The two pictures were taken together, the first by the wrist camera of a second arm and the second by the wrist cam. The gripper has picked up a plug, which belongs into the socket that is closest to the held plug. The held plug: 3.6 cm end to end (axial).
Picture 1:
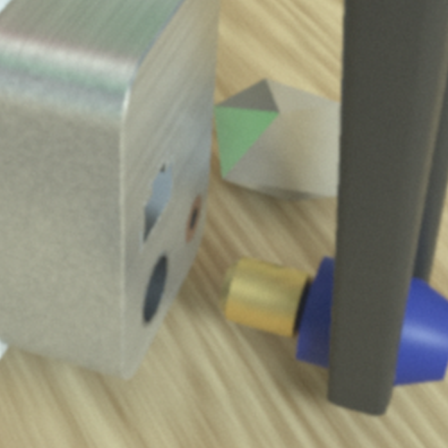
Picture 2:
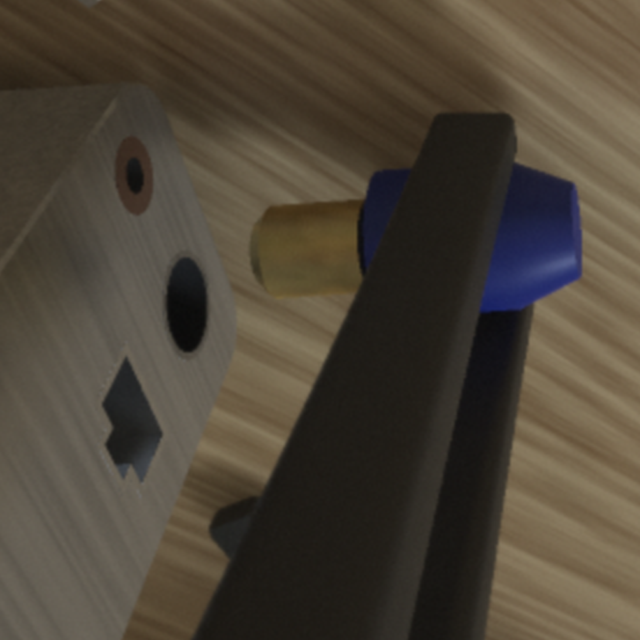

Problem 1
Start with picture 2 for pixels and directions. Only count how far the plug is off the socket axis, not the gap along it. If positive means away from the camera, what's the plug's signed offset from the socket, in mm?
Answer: -3.0 mm
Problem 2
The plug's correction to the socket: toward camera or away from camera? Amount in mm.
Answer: Away from camera, 3.0 mm.
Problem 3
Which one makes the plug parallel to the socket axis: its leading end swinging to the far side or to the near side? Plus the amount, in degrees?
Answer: 0°
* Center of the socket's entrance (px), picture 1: (155, 289)
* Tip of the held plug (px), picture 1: (226, 285)
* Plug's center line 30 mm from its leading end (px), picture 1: (412, 334)
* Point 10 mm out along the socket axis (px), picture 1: (215, 305)
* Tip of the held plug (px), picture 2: (262, 252)
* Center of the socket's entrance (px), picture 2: (187, 304)
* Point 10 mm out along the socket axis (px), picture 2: (273, 298)
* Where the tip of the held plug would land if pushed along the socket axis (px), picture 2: (174, 259)
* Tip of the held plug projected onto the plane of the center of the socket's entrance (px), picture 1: (168, 269)
